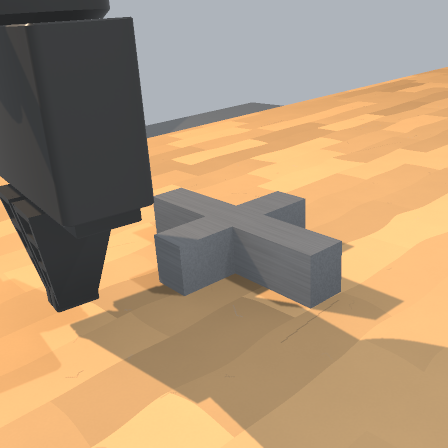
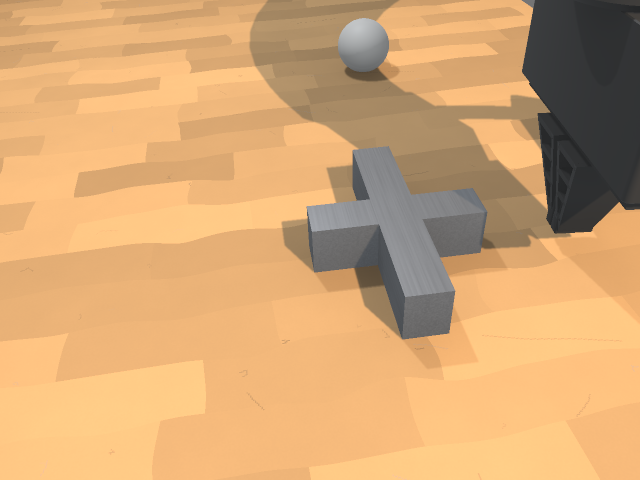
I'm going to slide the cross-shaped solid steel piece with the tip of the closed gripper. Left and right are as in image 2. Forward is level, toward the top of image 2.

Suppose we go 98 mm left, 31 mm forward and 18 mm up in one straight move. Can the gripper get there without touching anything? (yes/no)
no
